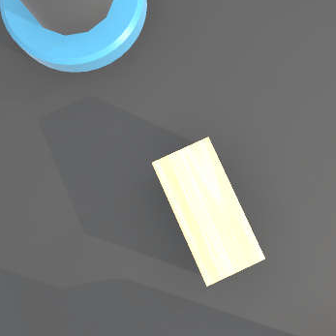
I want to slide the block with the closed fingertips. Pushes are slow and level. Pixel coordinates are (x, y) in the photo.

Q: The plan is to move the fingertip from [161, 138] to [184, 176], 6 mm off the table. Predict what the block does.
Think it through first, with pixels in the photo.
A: In the photo, it goes mostly down.
The center of mass is at [207, 210].
The push's line passes through the center of mass.
Pushing down, through the center of mass, slides it with almost no turn.
Answer: It slides along with almost no turn.
